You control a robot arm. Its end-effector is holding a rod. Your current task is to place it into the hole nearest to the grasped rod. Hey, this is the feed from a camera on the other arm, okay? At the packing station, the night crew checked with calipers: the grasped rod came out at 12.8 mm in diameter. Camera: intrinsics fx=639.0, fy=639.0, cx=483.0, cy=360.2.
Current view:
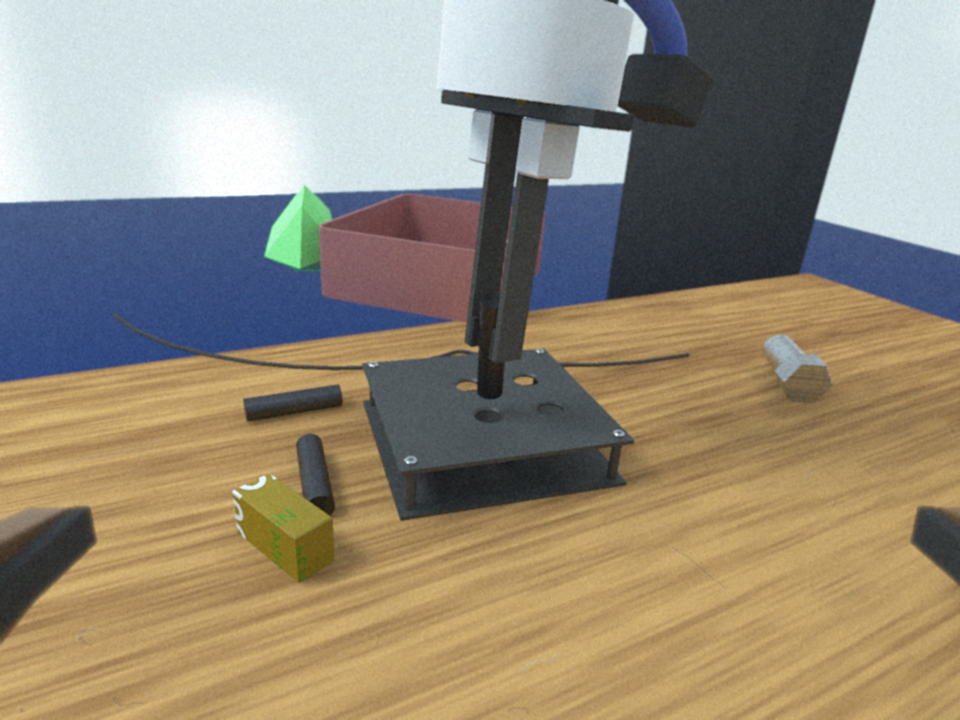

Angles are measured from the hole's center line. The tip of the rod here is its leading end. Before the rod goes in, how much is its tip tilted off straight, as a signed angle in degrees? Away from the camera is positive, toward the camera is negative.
+12°
